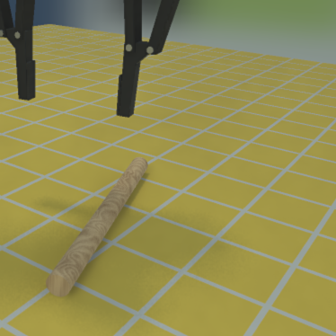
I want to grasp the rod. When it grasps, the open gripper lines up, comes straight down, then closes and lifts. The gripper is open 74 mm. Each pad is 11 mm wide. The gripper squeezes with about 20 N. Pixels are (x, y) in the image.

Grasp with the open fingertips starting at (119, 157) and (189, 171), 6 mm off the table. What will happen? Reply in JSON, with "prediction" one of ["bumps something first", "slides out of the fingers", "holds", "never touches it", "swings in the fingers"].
{"prediction": "never touches it"}
